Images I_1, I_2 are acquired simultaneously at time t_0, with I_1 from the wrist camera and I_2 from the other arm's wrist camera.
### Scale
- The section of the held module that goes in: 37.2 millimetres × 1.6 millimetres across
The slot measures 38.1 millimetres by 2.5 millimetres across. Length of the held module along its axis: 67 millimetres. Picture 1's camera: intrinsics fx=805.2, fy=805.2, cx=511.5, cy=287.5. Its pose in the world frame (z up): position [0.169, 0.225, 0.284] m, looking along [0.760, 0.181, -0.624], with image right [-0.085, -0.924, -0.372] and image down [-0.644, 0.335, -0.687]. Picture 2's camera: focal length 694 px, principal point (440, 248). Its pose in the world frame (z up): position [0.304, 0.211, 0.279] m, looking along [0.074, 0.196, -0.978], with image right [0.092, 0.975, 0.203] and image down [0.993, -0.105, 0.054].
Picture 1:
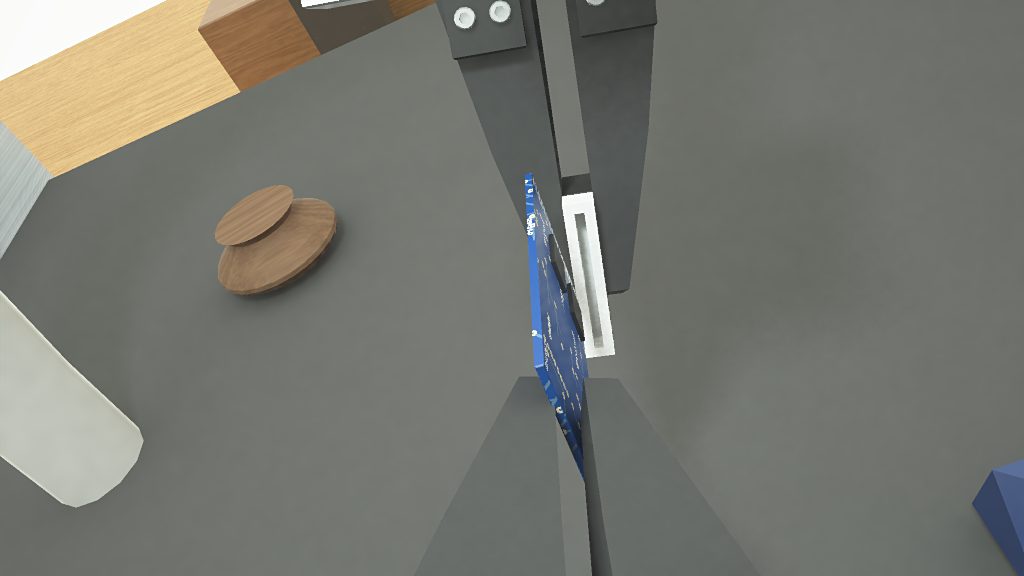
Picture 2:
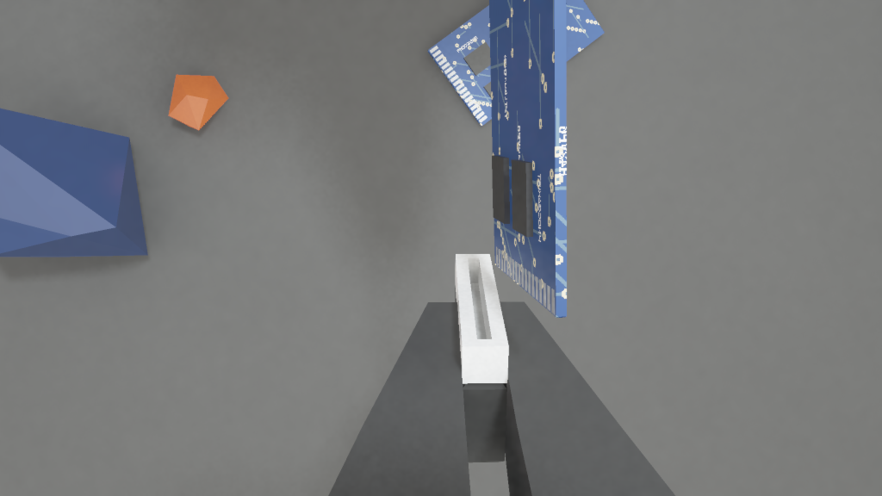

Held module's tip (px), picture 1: (552, 240)
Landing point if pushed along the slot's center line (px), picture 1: (553, 227)
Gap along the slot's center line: 8.3 mm
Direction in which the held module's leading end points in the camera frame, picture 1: [-0.01, -0.57, 0.82]
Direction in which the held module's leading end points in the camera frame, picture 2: [0.04, 0.98, 0.19]
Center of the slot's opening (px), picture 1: (589, 283)
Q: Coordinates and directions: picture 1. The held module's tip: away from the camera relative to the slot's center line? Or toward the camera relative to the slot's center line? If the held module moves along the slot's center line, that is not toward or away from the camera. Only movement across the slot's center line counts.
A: Toward
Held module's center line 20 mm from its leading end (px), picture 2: (523, 168)
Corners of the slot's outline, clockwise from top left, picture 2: (467, 258), (478, 258), (491, 339), (477, 339)
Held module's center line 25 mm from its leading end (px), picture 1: (558, 301)
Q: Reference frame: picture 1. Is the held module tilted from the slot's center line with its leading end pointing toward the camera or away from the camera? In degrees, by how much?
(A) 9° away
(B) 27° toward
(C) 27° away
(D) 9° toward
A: D
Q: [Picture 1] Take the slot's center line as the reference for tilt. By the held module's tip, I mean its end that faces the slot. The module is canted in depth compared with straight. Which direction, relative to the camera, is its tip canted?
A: Toward the camera
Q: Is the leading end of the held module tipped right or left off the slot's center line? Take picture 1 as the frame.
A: Left
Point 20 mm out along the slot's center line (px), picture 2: (479, 193)
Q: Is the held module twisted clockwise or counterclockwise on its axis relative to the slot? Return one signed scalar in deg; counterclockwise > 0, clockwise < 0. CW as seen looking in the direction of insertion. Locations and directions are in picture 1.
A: +9
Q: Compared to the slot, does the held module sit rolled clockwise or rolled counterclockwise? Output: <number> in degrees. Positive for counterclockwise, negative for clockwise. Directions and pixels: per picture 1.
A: +9
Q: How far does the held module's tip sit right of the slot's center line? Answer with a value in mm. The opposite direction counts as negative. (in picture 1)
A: -8.6
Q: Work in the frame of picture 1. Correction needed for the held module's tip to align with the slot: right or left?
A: Right
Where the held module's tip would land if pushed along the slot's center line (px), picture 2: (523, 331)
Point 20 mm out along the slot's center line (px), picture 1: (592, 319)
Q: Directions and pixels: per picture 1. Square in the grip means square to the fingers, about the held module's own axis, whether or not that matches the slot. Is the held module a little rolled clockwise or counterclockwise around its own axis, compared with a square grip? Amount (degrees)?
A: Counterclockwise, 20°
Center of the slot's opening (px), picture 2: (478, 293)
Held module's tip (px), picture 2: (525, 287)
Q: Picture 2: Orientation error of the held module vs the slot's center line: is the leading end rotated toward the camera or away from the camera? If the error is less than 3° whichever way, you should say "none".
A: Toward
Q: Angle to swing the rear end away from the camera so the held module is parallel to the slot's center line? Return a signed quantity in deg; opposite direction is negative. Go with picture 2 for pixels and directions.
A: -9
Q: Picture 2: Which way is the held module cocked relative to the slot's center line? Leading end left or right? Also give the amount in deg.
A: Right, 3°
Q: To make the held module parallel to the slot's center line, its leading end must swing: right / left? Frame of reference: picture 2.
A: Left
